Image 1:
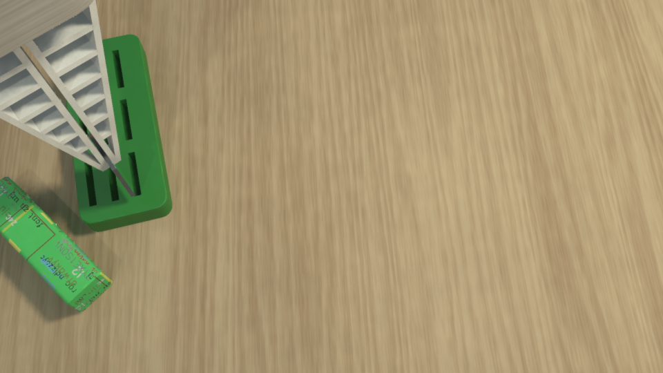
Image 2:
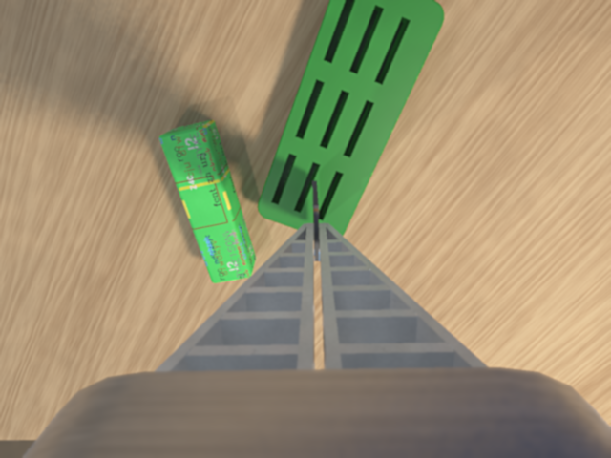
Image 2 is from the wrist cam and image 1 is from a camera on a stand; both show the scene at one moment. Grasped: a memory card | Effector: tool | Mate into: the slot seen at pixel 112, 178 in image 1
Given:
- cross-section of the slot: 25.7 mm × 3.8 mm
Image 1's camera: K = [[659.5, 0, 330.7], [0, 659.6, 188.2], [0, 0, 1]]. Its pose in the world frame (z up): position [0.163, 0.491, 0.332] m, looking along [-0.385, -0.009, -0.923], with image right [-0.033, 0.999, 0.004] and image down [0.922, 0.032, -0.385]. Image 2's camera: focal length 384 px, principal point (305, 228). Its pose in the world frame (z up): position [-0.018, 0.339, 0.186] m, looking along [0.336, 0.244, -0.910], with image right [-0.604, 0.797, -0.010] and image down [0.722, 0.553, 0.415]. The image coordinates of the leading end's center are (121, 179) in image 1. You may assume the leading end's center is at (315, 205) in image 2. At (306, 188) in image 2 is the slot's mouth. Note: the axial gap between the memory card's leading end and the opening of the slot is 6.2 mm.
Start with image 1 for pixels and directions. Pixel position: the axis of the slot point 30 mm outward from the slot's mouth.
(93, 153)

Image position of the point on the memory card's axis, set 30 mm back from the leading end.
(103, 152)

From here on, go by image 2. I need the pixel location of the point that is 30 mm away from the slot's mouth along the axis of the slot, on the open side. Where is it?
(306, 212)

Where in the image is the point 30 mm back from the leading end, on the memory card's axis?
(316, 232)

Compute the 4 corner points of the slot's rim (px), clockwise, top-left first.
(312, 161), (320, 164), (300, 213), (293, 210)

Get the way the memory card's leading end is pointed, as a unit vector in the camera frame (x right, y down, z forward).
[0.01, -0.40, 0.92]

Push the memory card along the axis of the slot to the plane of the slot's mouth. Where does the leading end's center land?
(314, 200)

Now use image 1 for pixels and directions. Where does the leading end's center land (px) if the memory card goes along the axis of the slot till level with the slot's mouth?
(125, 183)

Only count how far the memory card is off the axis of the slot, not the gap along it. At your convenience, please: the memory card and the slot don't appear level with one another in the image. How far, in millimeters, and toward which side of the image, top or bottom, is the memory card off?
Toward the bottom, 2.9 mm

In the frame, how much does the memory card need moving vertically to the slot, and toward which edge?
2.9 mm, toward the top edge

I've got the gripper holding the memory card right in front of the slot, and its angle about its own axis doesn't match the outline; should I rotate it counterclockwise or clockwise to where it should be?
Rotate it 23° clockwise.

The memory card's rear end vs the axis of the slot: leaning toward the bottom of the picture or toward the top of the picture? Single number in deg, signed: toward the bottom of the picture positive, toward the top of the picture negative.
-1
